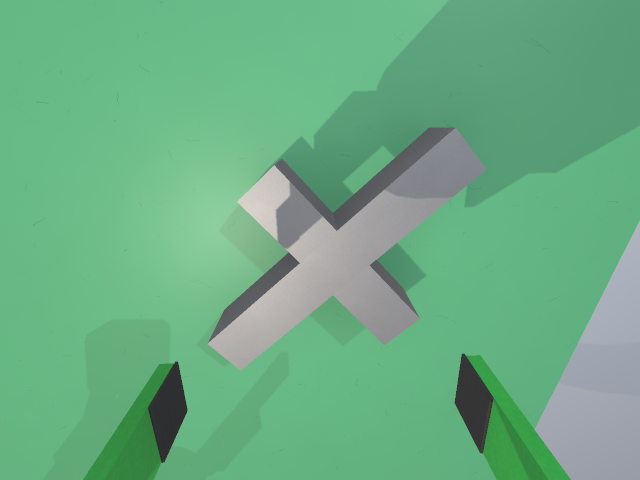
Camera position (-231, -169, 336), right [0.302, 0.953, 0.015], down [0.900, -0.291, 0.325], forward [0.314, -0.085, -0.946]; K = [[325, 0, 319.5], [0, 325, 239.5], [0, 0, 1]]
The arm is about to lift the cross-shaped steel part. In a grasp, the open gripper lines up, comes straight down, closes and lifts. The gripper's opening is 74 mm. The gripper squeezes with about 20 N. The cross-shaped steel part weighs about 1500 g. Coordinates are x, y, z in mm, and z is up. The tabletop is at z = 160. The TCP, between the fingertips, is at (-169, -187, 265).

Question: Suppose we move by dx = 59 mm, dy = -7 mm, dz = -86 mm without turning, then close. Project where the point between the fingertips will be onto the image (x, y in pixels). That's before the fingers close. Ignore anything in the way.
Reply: (336, 352)

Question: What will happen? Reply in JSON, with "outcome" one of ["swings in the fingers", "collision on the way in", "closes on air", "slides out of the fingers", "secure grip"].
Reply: {"outcome": "closes on air"}

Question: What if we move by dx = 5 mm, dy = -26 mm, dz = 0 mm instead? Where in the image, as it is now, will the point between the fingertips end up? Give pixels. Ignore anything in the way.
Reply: (239, 419)

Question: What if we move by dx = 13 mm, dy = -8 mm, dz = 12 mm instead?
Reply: (305, 465)

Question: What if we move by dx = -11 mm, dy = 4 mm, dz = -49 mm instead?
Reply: (320, 268)

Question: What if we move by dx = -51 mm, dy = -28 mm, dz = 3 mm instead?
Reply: (127, 246)

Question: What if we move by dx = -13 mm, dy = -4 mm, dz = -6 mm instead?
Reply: (291, 334)

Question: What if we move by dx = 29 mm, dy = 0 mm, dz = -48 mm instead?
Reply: (339, 352)

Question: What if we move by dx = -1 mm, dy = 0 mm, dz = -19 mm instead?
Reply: (319, 337)
